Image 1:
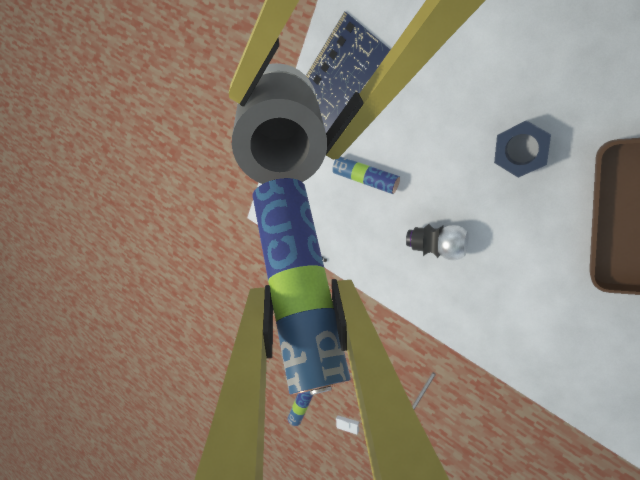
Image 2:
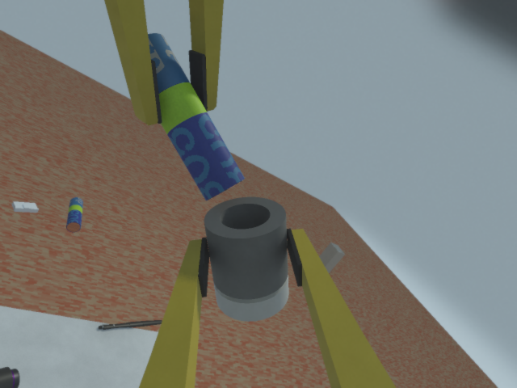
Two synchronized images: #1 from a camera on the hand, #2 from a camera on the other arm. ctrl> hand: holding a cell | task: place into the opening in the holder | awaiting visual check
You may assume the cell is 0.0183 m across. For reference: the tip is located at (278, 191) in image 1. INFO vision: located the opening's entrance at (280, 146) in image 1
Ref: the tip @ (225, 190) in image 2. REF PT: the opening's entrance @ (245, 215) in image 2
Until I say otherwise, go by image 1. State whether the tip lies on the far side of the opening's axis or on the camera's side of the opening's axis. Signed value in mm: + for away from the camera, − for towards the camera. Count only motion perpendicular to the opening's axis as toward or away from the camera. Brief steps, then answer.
Image 1: tip at (278, 191), opening at (280, 146)
Image 2: tip at (225, 190), opening at (245, 215)
Let g be the gap along the axis, d the offset away from image 1's camera, and s the offset to the right in image 1
s ≈ -1.0 mm
In image 1 it looks 15.0 mm out along the axis: 0.42 g + 0.91 d + 0.01 s = 15.0
In image 2 it looks 11.1 mm out along the axis: 0.87 g + 0.41 d - 0.27 s = 11.1
Solving: g = 6.0 mm, d = 13.7 mm
Answer: 13.7

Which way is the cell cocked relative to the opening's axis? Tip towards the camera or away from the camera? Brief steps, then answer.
If it were straight, the cell would be seen about 31° from end-on
It's seen about 63° from end-on
Its rear end leans 63 - 31 = 32° away from the camera, so its tip points towards the camera
Answer: Towards

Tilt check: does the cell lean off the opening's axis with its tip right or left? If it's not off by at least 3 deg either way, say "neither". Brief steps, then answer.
Tip at (278, 191)
50 mm back along its center line: (309, 336)
If it were straight, that would be at (282, 295)
The difference has a component of 27.6 px right
At about 3.64 px/mm, that's 27.6 / 3.64 = 7.6 mm
Its rear end leans asin(7.6 / 50) = 9° that way, so its tip points left
Answer: Left

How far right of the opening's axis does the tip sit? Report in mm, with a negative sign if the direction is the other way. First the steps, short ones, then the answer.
Tip at (278, 191), opening at (280, 146)
Gap along the axis ≈ 5.9 mm
Pushed straight in, it lands at (278, 182)
Its miss has a component of 2.8 px left
Scale that way ≈ 2.93 px/mm
Offset = 2.8 / 2.93 = 1.0 mm
Answer: -1.0

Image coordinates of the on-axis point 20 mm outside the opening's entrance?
(281, 175)

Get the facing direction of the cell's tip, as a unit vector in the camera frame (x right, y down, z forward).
[-0.22, -0.92, 0.33]

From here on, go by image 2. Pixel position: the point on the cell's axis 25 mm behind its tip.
(194, 136)

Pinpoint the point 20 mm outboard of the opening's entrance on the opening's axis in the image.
(240, 167)

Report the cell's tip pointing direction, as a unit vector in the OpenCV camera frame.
[0.49, 0.87, 0.08]

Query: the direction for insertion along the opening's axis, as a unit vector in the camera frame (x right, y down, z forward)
[0.07, 0.89, 0.44]

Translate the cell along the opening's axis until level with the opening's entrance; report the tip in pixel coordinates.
(227, 202)
